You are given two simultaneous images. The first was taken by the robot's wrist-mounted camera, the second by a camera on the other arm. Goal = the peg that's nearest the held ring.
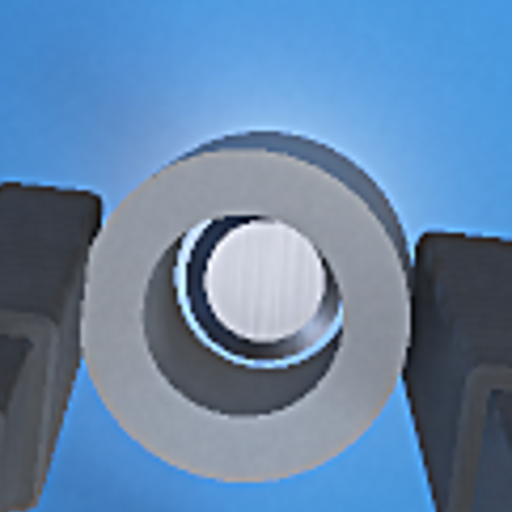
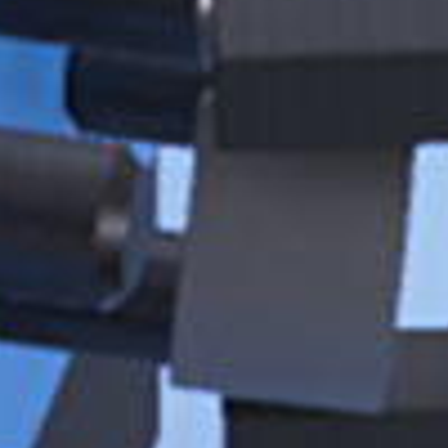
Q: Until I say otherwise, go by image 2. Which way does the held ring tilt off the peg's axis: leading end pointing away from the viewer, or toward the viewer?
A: Toward
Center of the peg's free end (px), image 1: (264, 280)
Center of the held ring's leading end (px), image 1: (264, 278)
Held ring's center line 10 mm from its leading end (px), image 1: (253, 296)
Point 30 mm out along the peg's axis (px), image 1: (265, 288)
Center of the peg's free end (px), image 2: (138, 230)
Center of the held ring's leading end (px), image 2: (185, 239)
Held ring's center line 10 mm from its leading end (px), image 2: (296, 252)
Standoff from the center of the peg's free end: 4.4 mm
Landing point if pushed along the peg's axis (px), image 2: (137, 232)
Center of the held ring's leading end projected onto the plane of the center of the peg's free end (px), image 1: (264, 277)

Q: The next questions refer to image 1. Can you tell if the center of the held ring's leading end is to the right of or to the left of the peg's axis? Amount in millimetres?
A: 0.0 mm

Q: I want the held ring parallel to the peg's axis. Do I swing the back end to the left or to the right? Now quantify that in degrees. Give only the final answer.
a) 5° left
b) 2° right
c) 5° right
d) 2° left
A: c

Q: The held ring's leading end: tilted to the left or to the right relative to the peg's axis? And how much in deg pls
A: Right, 5°
